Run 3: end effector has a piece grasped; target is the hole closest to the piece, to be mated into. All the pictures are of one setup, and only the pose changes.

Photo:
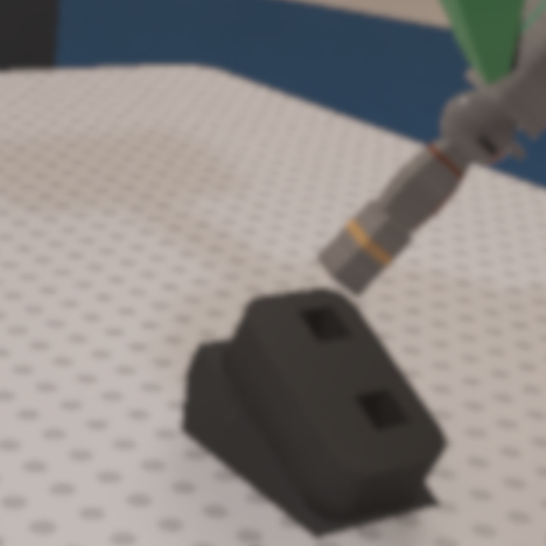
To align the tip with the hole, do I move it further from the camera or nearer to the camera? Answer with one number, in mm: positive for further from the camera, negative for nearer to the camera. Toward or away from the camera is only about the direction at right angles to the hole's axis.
3.2
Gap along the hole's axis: 14.2 mm

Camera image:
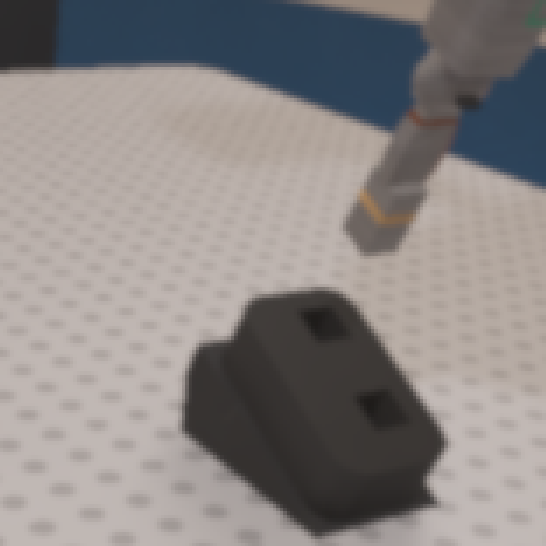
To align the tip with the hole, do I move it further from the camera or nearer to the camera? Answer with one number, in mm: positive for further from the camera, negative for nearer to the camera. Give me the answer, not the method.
0.0
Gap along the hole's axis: 23.5 mm
